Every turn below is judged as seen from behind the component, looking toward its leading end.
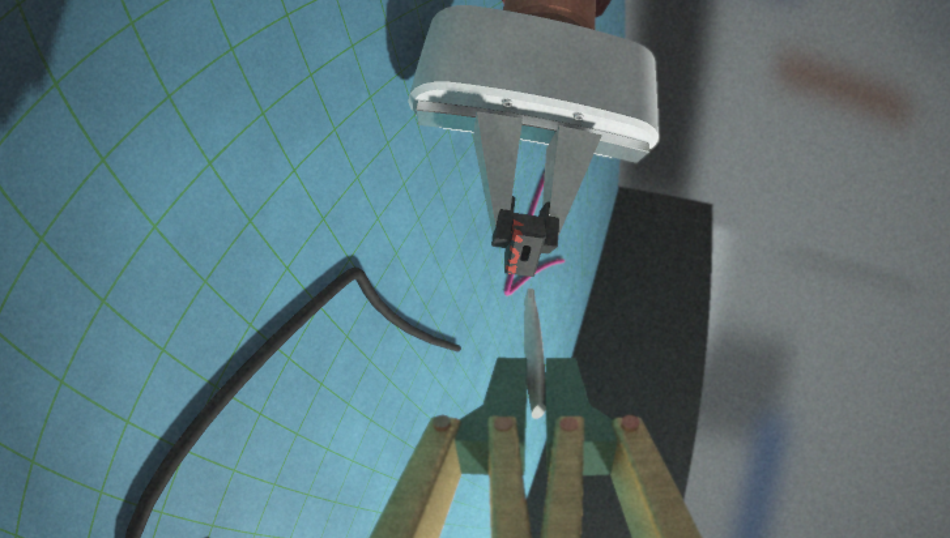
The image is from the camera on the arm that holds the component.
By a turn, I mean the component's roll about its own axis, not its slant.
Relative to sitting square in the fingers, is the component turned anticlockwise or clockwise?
Clockwise
